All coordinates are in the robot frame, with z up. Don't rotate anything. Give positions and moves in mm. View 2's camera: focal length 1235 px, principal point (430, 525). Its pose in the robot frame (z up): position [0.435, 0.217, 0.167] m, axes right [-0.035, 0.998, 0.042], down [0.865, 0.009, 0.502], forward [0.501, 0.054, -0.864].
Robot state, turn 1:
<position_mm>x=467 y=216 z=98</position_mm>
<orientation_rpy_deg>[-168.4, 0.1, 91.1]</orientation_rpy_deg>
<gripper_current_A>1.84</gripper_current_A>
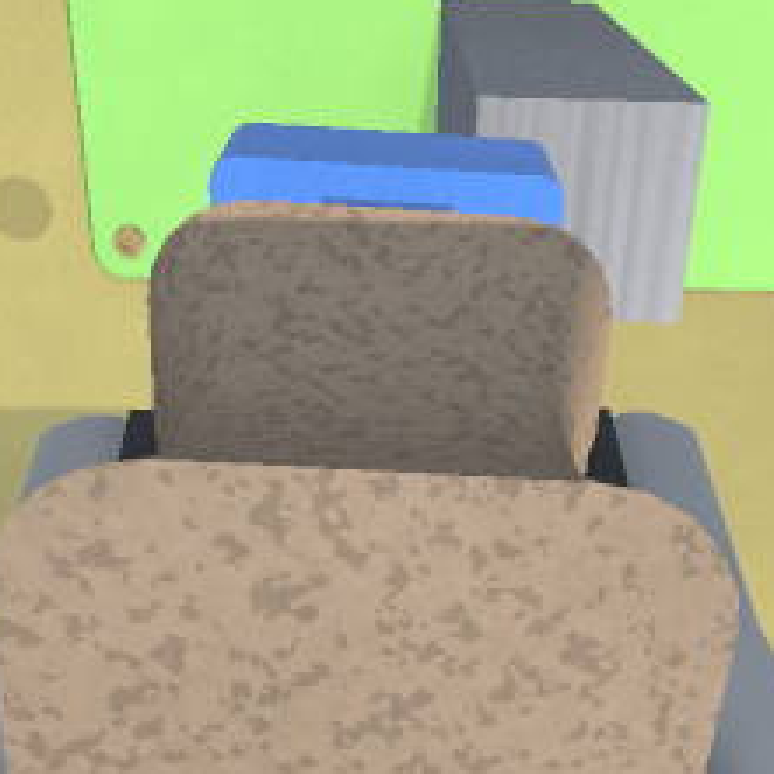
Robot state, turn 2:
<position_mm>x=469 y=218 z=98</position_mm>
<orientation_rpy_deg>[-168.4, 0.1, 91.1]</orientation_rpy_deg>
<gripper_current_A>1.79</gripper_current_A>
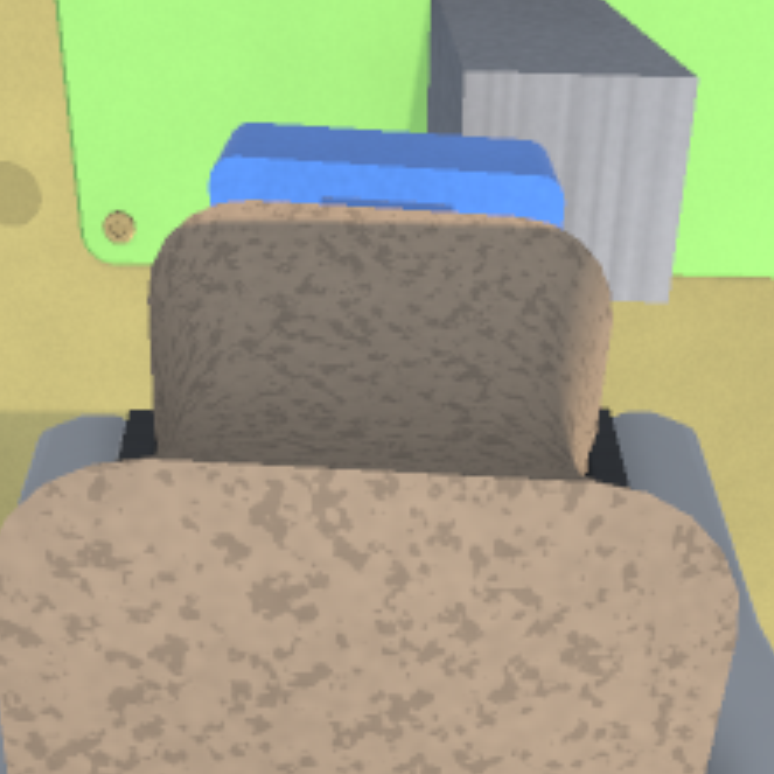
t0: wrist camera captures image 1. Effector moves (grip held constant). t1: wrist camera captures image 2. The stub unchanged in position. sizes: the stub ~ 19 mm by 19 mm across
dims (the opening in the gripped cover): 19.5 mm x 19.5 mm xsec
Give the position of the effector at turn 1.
x=467 y=216 z=98
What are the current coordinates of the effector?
x=469 y=218 z=98
